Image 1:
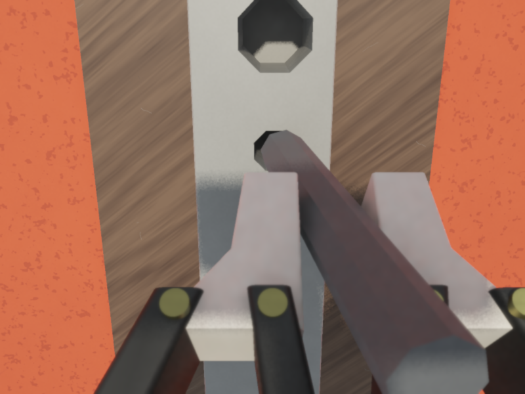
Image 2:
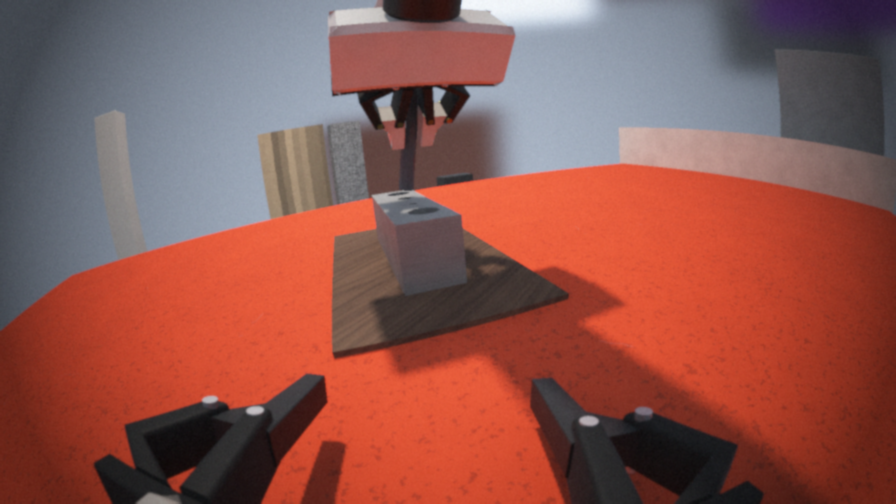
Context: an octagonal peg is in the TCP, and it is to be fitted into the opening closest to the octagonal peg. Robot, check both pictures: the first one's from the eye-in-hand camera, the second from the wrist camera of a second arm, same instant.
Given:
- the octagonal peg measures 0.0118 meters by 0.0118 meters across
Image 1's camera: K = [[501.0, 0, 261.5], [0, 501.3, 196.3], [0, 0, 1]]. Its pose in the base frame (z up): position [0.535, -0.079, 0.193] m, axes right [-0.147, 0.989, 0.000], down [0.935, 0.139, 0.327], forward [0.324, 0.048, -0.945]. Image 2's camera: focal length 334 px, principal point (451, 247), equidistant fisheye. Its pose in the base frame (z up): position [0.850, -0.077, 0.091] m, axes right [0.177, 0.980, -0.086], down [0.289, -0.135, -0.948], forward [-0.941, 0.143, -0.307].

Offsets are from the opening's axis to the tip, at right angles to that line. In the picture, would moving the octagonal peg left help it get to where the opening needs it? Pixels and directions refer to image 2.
Yes
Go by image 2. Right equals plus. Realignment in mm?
-1.9 mm
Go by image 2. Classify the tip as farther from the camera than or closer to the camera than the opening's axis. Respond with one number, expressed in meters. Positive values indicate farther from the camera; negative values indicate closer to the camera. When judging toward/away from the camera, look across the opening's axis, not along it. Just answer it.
0.0019
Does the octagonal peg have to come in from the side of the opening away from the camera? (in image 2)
Yes
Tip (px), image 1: (282, 151)
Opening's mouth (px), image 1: (274, 151)
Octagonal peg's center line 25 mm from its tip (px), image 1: (303, 181)
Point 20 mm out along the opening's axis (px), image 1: (276, 169)
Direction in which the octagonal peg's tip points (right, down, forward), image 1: [-0.15, -0.37, 0.92]
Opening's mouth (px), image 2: (404, 198)
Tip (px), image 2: (406, 189)
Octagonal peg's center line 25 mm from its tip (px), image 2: (407, 160)
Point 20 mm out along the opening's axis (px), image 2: (402, 174)
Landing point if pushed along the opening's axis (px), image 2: (407, 197)
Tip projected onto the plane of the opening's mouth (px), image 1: (281, 146)
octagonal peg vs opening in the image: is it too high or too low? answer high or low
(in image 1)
high
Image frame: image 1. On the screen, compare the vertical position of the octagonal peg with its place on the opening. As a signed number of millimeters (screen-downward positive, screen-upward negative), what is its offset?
-1.5 mm
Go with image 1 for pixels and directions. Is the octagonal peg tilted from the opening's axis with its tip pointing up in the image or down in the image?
Up
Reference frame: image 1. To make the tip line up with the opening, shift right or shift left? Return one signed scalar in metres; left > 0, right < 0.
0.0022
